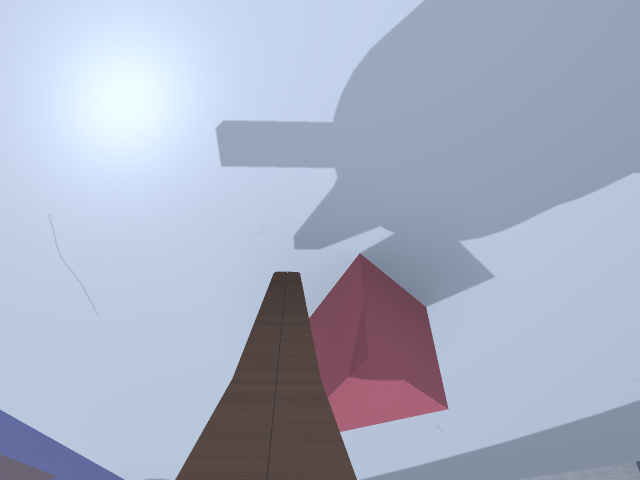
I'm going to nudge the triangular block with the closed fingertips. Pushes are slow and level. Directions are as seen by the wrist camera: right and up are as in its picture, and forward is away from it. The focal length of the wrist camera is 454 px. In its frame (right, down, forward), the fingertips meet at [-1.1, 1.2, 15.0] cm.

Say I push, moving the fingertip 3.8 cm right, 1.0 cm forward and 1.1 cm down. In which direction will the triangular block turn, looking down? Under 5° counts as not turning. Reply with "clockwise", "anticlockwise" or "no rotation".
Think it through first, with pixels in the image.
The push goes from [287, 276] to [399, 306].
In the image, it goes mostly right.
The center of mass is at [358, 351]. Projected to the push's height, it's at [357, 328].
The push's line passes above the center of mass.
Pushing right, above the center of mass, turns it clockwise.
Answer: clockwise
